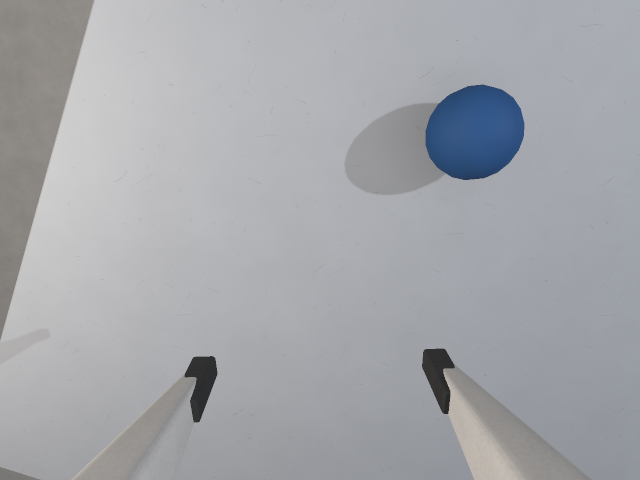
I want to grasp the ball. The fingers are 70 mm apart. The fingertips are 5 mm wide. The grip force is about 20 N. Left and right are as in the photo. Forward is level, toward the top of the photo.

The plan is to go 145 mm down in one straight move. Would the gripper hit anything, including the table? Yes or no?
No
